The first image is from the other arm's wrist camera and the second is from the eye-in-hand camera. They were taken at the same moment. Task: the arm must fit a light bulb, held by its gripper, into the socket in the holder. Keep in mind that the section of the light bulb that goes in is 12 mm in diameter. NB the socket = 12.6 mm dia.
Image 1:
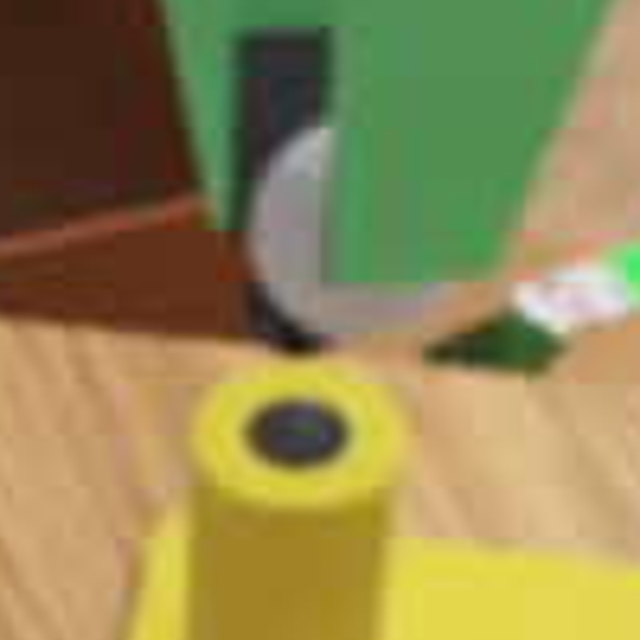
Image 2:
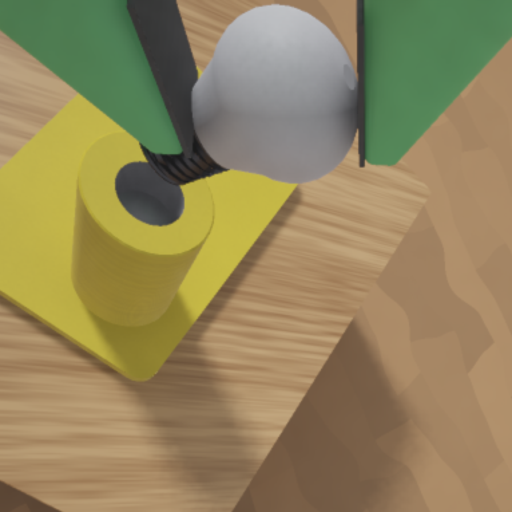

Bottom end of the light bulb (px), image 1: [294, 310]
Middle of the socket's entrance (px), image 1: [297, 433]
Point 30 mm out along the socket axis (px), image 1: [313, 227]
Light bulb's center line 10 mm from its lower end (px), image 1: [319, 280]
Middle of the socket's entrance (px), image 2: [150, 193]
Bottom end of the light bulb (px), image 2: [164, 148]
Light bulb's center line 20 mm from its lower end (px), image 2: [258, 112]
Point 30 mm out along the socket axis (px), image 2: [179, 100]
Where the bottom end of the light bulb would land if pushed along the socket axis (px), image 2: [148, 200]
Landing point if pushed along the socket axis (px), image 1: [285, 434]
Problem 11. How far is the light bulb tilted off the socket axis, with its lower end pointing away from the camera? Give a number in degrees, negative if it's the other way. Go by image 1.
29.3
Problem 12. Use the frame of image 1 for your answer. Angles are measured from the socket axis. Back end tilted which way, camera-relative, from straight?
Toward the camera.
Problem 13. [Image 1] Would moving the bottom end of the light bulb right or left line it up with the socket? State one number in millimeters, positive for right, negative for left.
1.3
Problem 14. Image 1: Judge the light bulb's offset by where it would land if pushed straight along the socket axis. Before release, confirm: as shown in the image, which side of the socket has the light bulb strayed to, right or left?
Left
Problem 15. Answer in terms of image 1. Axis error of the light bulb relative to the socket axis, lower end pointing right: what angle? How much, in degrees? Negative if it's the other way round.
-13.7
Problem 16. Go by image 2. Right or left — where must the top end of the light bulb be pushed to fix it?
It must be pushed to the left.
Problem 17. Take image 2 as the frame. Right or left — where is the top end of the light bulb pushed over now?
It is pushed over to the right.
